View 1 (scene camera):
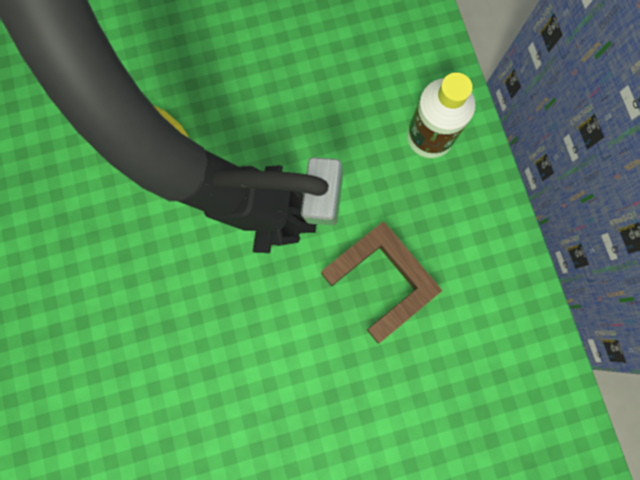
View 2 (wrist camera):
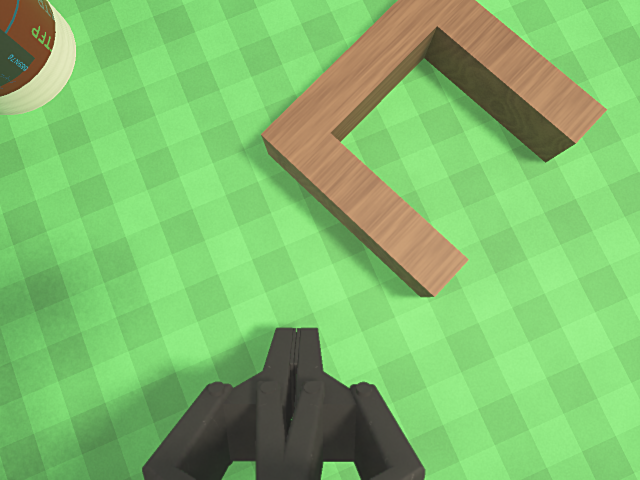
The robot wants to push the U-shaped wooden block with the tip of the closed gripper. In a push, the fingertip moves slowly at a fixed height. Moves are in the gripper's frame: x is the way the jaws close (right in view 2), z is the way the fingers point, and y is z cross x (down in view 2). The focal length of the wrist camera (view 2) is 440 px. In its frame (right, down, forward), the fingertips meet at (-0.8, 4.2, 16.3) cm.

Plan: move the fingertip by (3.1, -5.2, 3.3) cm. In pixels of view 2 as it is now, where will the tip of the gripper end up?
(378, 191)

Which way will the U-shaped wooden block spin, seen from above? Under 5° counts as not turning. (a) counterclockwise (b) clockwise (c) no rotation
c
